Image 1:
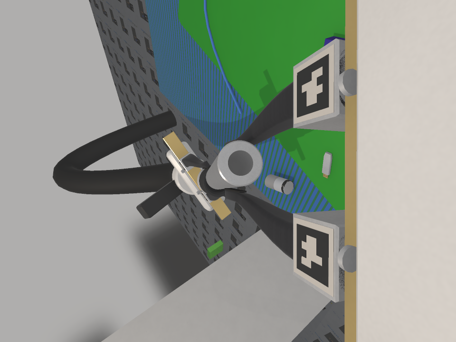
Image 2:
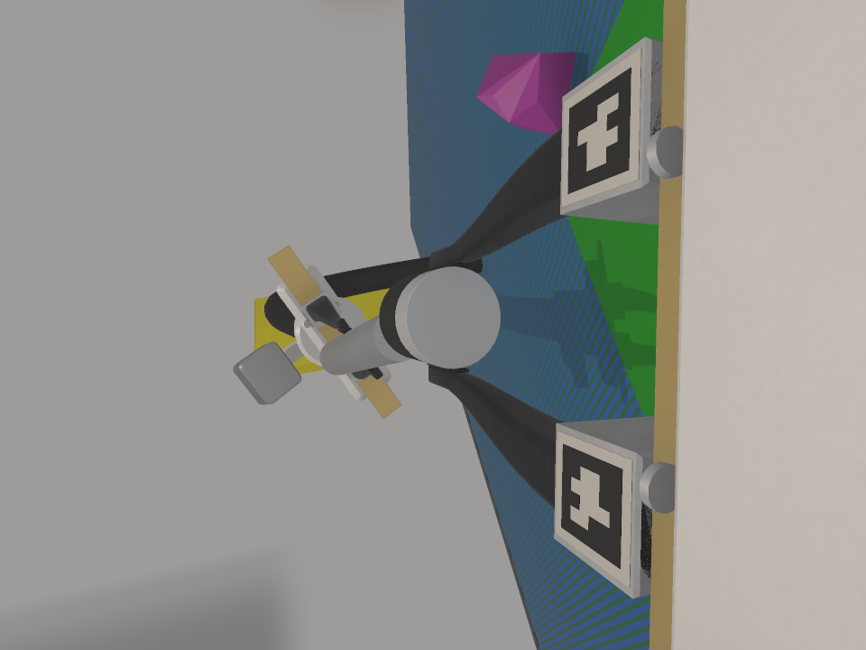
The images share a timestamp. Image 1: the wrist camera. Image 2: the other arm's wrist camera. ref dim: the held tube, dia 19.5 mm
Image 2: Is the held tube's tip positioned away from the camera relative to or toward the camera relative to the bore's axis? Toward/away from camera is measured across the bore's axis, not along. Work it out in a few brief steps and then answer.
Image 2: tip at (399, 334), bore at (420, 317)
Image 1: tip at (218, 177), bore at (218, 181)
Let g be the gap along the axis, d the offset away from image 2's camera, and s the offset downward in image 2
s ≈ 6.4 mm
In image 2 it looks 7.2 mm out along the axis: 0.31 g - 0.95 d + 0.06 s = 7.2
In image 1 it looks -0.9 mm out along the axis: 0.26 g + 0.63 d - 0.73 s = -0.9
Solving: g = 17.8 mm, d = -1.4 mm
Final answer: toward
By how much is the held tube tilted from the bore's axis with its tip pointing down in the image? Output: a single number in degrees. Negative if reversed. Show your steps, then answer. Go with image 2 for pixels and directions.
Tip at (399, 334)
50 mm back along its center line: (361, 348)
If it were straight, that would be at (370, 330)
The difference has a component of 18.6 px down in the image
At about 2.2 px/mm, that's 18.6 / 2.2 = 8.5 mm
Its rear end leans asin(8.5 / 50) = 10° that way, so its tip points up in the image
Final answer: -10
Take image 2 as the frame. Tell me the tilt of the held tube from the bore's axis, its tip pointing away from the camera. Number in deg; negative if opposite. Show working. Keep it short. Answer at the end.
Tip at (399, 334)
50 mm back along its center line: (361, 348)
If it were straight, that would be at (370, 330)
The difference has a component of 7.4 px toward the camera
At about 2.18 px/mm, that's 7.4 / 2.18 = 3.4 mm
Its rear end leans asin(3.4 / 50) = 4° that way, so its tip points away from the camera
Final answer: 4
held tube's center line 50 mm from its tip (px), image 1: (226, 172)
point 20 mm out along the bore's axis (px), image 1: (225, 182)
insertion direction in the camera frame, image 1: [-0.30, 0.00, 0.95]
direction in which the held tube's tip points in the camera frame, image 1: [-0.15, 0.08, 0.99]
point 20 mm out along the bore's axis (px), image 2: (403, 317)
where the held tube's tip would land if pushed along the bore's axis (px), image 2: (414, 336)
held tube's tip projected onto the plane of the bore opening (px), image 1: (212, 176)
